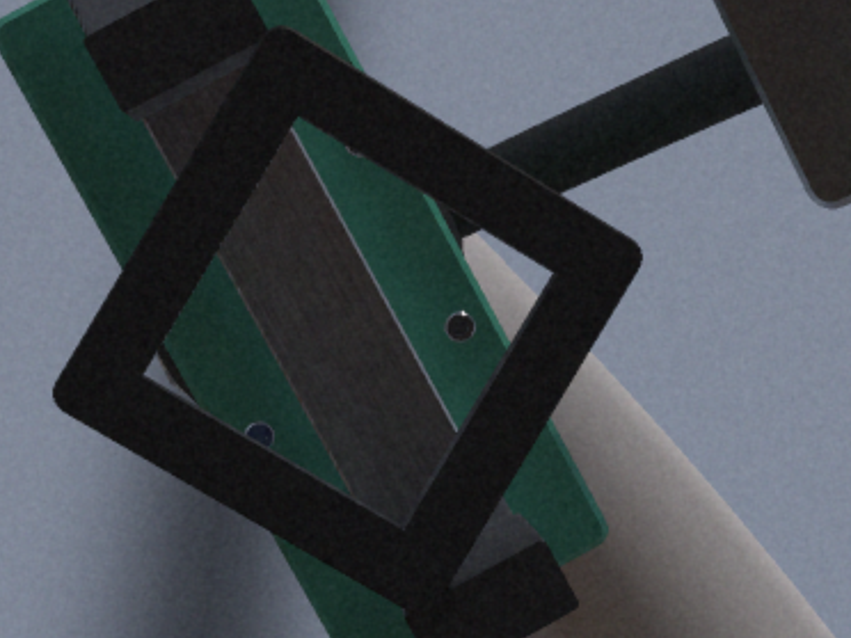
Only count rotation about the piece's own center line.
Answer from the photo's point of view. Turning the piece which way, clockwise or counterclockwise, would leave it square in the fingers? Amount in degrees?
Clockwise, 30.4°

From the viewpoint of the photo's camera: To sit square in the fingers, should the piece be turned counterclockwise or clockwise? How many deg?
Clockwise, 30.4°
